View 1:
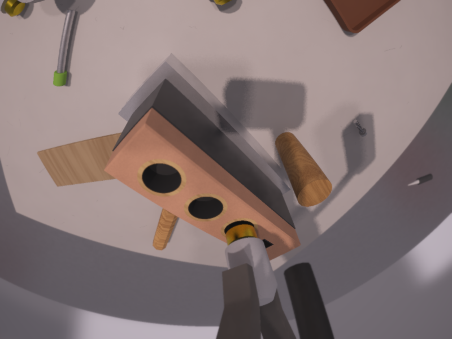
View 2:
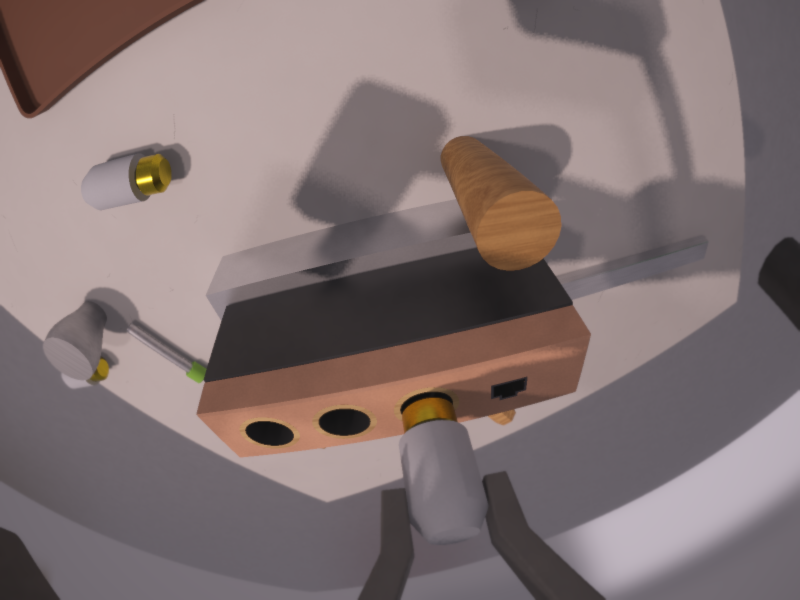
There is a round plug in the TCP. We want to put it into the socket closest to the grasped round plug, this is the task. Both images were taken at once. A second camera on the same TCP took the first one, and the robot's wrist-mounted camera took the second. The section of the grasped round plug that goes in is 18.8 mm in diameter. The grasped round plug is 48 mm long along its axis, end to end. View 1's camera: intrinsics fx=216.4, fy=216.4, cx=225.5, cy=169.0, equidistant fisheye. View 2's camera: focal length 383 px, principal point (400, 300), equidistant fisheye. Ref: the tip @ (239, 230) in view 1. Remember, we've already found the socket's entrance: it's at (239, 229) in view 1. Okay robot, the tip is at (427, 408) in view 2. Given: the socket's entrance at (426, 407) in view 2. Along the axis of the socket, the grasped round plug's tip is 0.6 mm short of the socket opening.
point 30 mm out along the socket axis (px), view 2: (441, 483)
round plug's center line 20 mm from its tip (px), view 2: (436, 455)
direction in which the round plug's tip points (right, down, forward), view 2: [-0.12, -0.59, 0.80]
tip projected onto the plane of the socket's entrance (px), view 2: (426, 407)
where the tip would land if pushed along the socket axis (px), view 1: (239, 229)
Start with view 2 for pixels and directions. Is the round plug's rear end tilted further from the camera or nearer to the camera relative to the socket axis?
nearer
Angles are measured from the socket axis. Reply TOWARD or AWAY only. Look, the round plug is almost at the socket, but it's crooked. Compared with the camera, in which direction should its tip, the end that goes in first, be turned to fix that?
TOWARD
